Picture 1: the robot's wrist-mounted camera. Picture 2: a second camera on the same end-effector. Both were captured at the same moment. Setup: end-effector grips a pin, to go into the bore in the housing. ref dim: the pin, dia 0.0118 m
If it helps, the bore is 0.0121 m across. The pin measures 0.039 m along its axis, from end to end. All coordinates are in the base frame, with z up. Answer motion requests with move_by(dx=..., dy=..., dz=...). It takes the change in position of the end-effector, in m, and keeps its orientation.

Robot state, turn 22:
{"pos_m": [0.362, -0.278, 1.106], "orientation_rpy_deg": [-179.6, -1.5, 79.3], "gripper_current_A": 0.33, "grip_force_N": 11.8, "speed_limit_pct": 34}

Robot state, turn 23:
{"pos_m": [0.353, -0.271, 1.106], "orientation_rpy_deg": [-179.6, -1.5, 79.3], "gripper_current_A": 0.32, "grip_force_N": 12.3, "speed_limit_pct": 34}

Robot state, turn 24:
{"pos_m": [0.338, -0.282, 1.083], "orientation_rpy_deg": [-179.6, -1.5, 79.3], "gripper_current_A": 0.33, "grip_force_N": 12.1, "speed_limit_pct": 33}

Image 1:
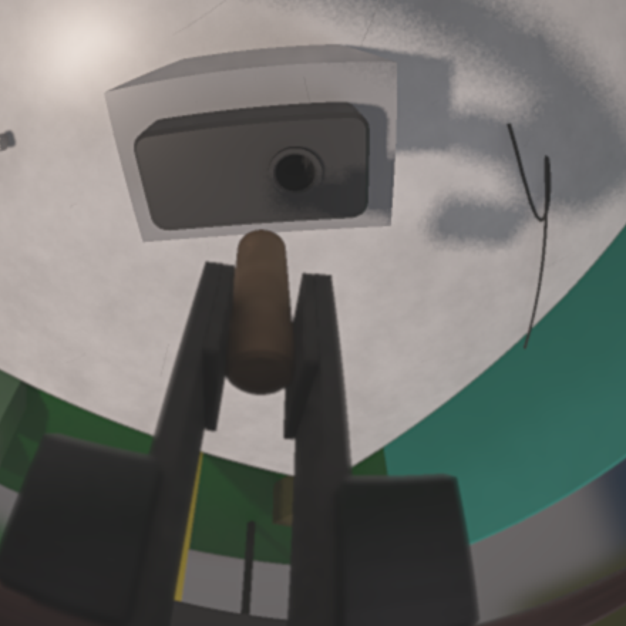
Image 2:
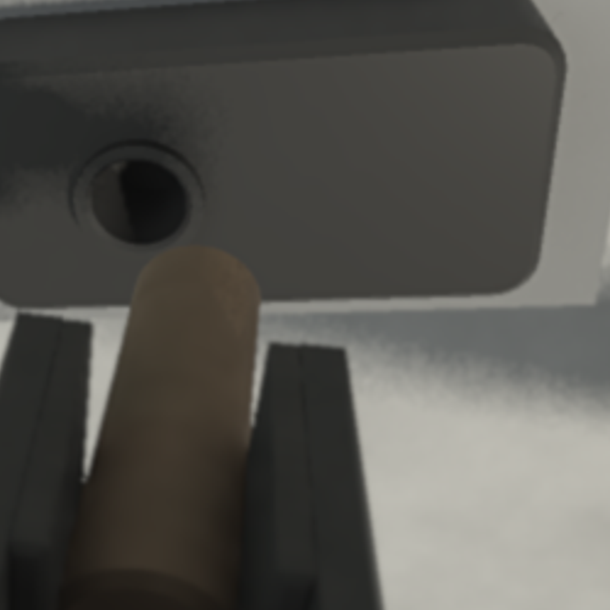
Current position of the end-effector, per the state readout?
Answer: [0.338, -0.282, 1.083]
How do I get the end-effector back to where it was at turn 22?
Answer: move_by(dx=0.024, dy=0.004, dz=0.023)
